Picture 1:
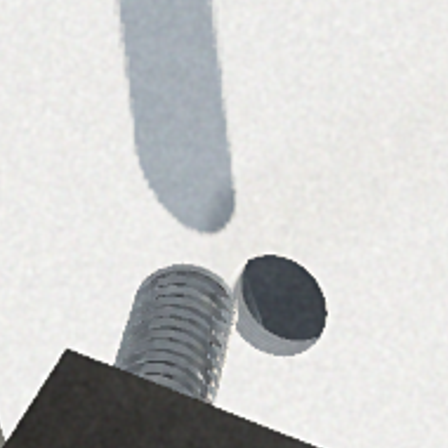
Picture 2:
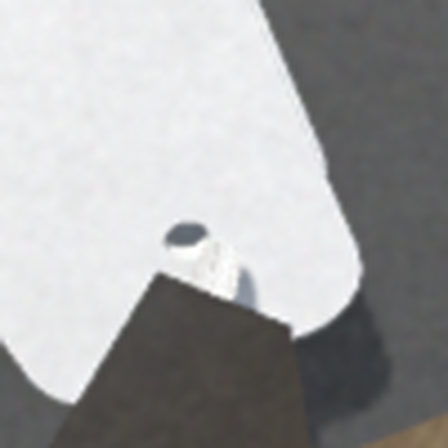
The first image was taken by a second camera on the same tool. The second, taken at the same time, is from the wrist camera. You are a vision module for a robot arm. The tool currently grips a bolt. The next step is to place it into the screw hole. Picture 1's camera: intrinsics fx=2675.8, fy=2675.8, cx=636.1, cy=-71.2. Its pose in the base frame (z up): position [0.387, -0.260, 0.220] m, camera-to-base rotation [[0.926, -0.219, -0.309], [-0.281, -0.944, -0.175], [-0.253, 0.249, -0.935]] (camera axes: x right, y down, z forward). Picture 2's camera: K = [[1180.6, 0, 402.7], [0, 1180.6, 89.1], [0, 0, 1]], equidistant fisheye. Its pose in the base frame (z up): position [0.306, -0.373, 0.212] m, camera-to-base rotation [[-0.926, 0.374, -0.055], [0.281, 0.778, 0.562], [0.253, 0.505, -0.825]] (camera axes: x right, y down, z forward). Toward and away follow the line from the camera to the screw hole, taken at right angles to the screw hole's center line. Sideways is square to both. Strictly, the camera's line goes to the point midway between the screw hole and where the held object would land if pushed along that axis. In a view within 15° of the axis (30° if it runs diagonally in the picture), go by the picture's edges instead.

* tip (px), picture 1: (187, 306)
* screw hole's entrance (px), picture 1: (276, 305)
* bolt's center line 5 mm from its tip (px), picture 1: (170, 363)
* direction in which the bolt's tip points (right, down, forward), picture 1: [0.00, -0.39, 0.92]
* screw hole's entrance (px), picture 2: (187, 240)
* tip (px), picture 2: (220, 258)
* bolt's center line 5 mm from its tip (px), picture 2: (214, 283)
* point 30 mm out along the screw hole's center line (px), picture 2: (224, 440)
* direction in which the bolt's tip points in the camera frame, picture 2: [0.00, -0.39, 0.92]
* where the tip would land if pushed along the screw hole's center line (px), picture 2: (217, 242)
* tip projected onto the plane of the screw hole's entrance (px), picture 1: (212, 282)

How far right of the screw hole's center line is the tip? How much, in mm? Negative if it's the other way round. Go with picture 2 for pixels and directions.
3.2

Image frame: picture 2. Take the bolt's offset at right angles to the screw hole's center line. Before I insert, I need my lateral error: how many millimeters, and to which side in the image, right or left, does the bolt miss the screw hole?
3.2 mm, right

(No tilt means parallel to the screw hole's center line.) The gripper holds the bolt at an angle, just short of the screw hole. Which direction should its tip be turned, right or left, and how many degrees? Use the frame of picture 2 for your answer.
Left, 14.1 degrees

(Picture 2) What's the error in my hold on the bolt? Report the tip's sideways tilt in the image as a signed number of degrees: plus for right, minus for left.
14.1°

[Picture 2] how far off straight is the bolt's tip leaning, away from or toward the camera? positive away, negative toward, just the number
+9.3°

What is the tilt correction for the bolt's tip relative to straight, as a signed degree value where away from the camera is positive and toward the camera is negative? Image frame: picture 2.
-9.3°

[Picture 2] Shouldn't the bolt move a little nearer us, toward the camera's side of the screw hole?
Yes

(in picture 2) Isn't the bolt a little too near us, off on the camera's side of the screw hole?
No

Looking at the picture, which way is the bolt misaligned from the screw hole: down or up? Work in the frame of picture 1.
Up

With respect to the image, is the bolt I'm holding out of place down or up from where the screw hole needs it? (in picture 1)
up
